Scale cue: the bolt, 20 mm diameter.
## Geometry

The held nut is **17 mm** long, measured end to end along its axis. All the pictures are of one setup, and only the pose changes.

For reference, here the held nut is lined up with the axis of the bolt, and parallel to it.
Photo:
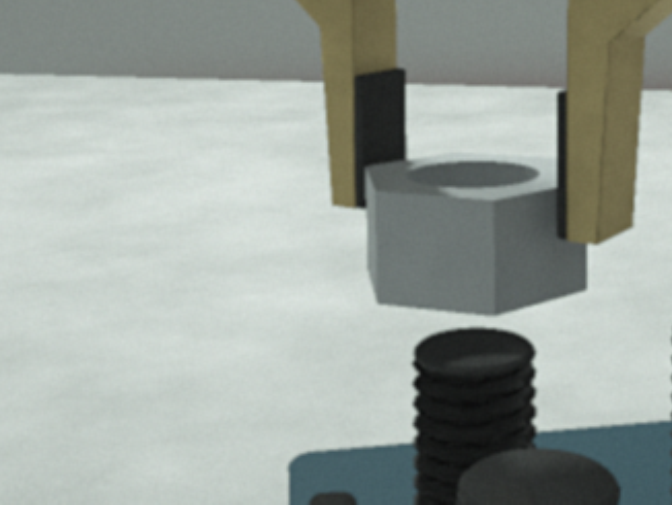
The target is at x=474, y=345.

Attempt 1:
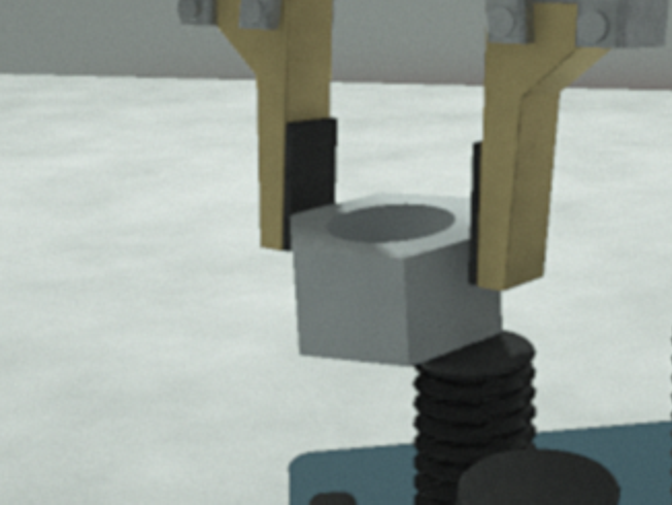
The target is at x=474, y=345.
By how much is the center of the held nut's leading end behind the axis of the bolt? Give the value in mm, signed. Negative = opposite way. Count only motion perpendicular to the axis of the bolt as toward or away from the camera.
8

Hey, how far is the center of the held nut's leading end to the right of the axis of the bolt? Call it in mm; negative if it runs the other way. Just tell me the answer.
-12
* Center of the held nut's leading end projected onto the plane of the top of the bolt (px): x=396, y=330
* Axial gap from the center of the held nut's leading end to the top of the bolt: 1 mm

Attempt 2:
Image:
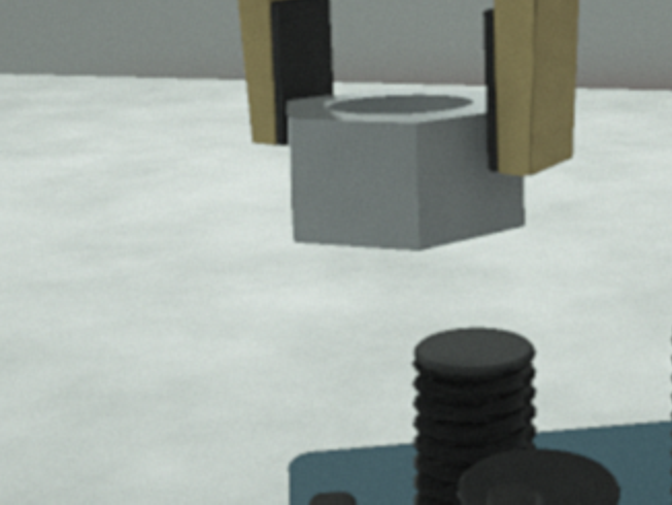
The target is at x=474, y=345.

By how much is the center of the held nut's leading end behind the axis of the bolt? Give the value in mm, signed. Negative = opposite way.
-14

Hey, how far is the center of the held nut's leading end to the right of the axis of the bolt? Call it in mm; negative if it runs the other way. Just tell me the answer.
-10
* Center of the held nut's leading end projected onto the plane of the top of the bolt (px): x=406, y=379
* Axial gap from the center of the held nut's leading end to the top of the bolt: 24 mm

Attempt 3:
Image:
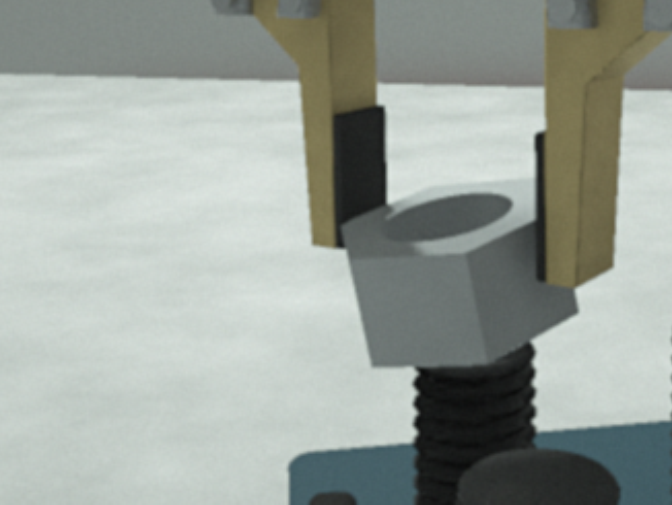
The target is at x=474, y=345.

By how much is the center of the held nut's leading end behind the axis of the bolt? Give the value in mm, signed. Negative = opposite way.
-1

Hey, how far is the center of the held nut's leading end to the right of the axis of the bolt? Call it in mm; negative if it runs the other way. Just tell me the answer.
-1
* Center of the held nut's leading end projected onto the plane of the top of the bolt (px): x=467, y=349
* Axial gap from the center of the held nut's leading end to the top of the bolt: 5 mm
